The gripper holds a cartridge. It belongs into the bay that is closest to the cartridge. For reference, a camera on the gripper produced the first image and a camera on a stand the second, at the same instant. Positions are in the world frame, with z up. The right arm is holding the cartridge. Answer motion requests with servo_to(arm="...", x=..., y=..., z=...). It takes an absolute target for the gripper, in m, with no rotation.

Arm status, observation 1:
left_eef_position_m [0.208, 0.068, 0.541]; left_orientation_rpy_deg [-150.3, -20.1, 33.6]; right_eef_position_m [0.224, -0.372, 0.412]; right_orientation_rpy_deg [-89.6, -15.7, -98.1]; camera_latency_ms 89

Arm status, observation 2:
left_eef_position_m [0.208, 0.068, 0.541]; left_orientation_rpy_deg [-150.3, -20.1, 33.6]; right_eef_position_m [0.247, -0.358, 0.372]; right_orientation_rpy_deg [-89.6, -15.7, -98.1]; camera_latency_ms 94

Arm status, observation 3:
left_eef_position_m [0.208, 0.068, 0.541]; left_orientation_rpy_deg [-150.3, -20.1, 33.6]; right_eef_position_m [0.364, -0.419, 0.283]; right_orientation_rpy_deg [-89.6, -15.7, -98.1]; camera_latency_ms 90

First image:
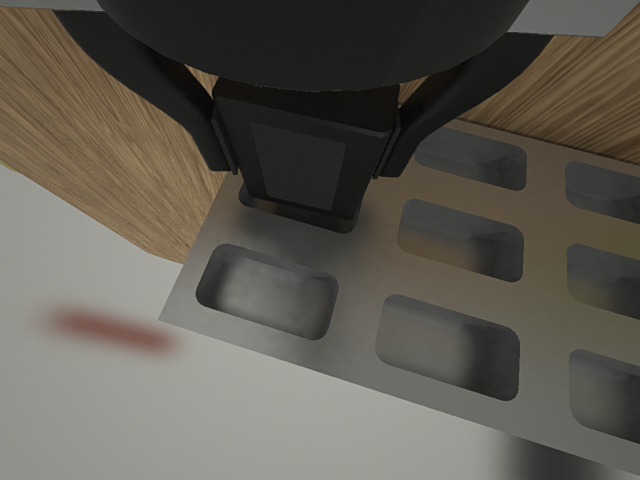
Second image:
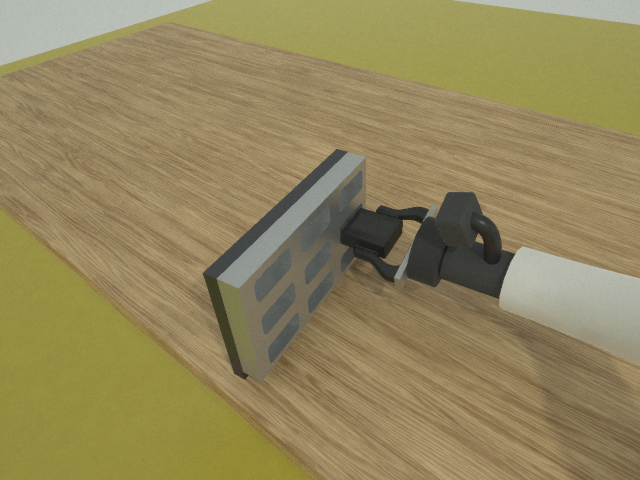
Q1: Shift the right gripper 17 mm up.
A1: servo_to(arm="right", x=0.364, y=-0.419, z=0.300)
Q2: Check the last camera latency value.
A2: 90 ms
